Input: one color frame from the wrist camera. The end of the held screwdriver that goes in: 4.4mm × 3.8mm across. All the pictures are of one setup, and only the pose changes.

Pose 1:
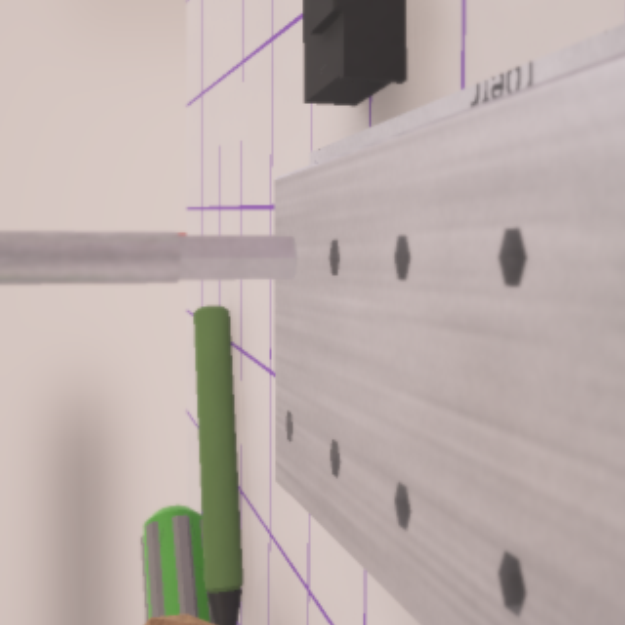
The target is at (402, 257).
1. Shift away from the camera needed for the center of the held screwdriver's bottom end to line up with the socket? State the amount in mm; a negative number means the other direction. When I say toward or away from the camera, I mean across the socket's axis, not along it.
0.0

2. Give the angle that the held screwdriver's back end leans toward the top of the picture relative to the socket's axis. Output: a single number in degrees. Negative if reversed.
0

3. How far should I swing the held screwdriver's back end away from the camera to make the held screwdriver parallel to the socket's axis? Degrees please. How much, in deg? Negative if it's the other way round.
0

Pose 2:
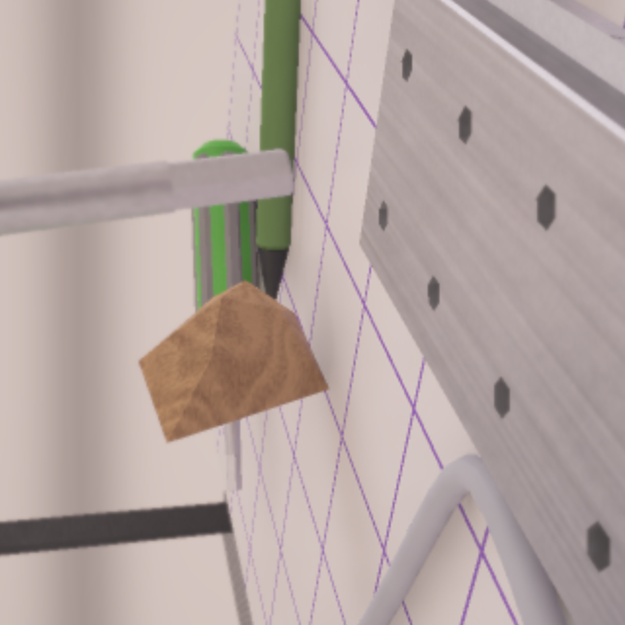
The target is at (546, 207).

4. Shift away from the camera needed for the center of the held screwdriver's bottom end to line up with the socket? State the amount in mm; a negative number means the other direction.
4.0

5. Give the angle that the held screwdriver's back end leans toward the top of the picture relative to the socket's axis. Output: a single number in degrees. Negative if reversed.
-9

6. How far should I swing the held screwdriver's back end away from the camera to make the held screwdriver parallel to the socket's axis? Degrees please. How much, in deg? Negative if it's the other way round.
-2

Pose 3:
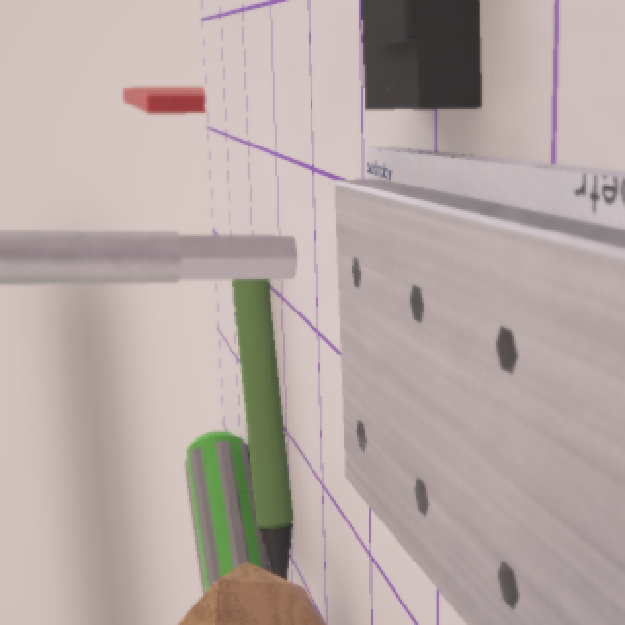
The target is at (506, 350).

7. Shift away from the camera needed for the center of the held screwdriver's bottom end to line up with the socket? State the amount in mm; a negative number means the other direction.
-3.8

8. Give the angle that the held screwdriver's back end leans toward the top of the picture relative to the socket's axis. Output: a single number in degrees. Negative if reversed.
4

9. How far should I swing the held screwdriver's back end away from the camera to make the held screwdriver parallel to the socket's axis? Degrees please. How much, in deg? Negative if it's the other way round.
0
